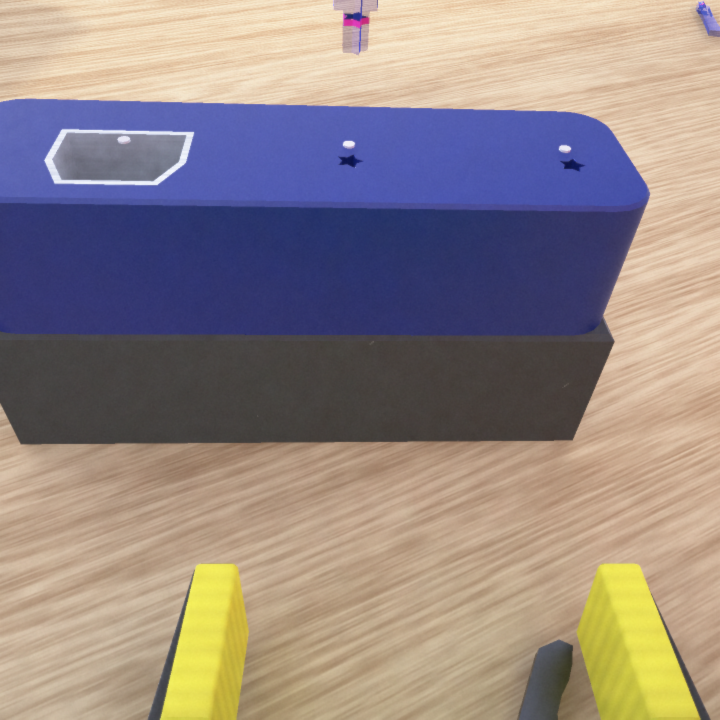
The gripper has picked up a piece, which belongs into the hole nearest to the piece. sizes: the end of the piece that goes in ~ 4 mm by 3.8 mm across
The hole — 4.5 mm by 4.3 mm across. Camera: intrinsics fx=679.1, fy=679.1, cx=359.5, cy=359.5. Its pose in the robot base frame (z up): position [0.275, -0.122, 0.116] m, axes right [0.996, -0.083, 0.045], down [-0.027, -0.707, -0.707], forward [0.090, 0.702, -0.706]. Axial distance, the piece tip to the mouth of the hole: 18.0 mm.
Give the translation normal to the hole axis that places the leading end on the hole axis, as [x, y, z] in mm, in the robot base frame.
[0.0, -0.1, 0.0]
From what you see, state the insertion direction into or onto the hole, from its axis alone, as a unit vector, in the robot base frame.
[0.00, 0.00, -1.00]
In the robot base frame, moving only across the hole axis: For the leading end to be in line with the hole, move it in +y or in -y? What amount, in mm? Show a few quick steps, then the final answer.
Move right ≈ 0.0 mm, along [1.00, -0.09, 0.00]
Move away from the camera ≈ -0.1 mm, along [0.09, 1.00, 0.00]
y: 0.0 × -0.09 + -0.1 × 1.0 = -0.1 mm
Final answer: -y, 0.1 mm
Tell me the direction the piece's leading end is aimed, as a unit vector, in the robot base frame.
[0.00, 0.00, -1.00]
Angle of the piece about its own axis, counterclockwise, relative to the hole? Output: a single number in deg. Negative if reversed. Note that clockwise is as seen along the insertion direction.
0
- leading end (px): (353, 50)
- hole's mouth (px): (349, 160)
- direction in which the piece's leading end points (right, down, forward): [-0.04, 0.70, 0.71]
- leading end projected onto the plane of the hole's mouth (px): (349, 160)
